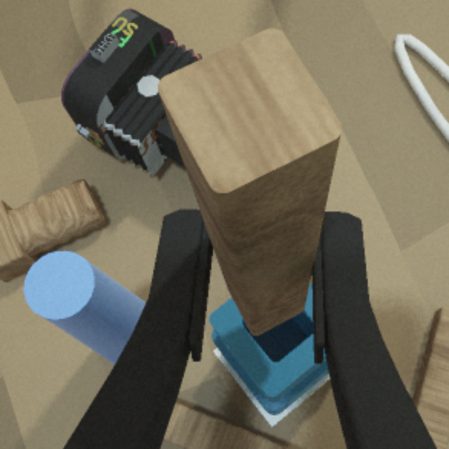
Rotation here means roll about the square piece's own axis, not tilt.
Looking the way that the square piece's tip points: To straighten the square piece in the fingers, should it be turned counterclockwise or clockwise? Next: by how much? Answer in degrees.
clockwise, 29°

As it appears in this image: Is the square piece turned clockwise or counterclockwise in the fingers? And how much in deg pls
counterclockwise, 29°

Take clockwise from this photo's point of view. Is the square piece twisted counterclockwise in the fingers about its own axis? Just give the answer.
yes

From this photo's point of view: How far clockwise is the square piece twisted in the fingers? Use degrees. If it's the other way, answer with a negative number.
-29
